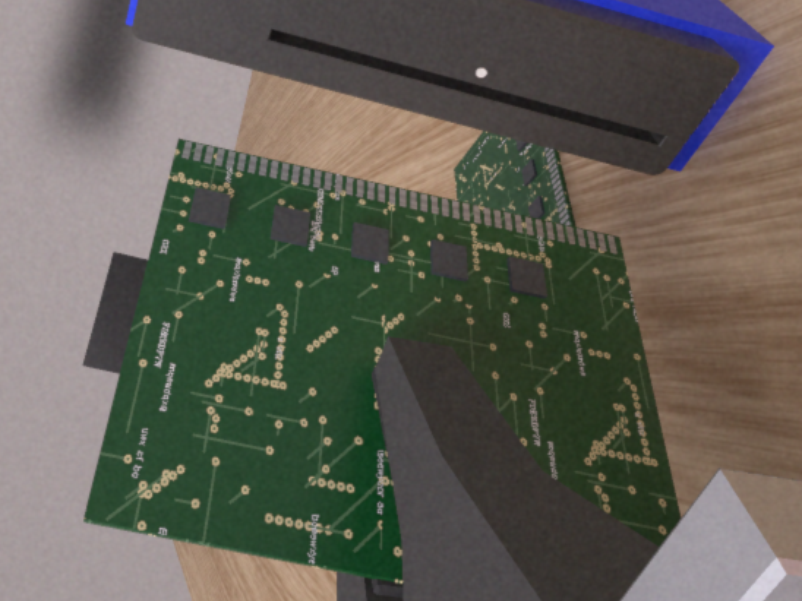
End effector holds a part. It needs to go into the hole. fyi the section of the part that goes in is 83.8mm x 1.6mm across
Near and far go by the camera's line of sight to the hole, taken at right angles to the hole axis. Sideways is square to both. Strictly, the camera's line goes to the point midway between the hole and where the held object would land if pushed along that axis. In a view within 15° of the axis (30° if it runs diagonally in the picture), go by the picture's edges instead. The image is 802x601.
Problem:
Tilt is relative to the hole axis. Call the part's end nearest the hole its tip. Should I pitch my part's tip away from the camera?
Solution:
Yes.
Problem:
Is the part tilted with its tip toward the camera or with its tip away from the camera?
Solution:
It's tilted 15° with its tip toward the camera.
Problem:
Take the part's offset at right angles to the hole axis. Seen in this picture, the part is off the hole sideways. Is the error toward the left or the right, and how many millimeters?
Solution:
Toward the left, 18.1 mm
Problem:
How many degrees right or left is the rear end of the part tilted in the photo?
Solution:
11° left.
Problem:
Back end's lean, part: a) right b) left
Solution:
b
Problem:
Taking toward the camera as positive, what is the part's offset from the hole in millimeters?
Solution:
-2.9 mm
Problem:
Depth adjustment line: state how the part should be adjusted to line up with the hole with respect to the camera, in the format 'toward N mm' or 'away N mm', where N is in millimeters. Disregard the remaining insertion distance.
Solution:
toward 2.9 mm
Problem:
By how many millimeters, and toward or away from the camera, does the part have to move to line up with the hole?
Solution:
2.9 mm toward the camera.
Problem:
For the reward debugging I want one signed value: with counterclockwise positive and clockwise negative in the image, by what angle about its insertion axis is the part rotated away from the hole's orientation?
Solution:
3°
